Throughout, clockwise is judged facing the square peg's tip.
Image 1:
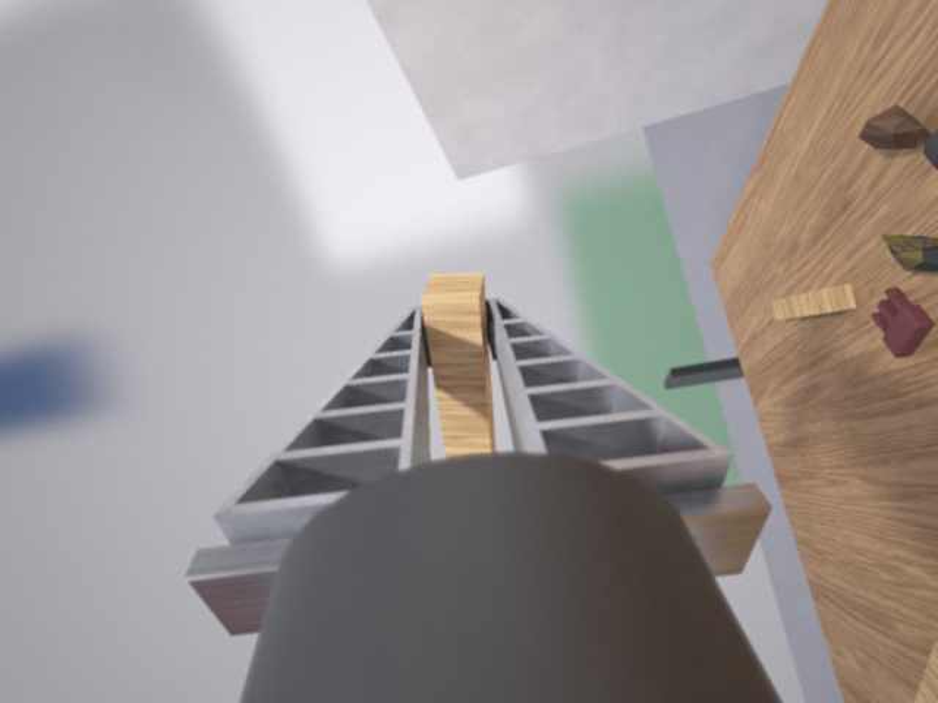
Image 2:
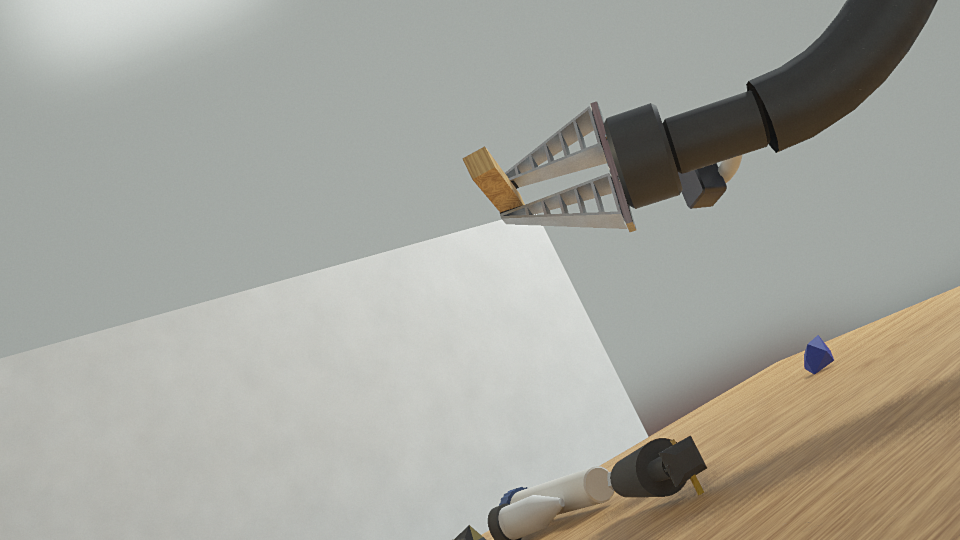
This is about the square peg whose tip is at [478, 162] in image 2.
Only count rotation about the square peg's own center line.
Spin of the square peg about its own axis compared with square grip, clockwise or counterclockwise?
Counterclockwise
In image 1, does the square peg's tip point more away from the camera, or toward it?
Away
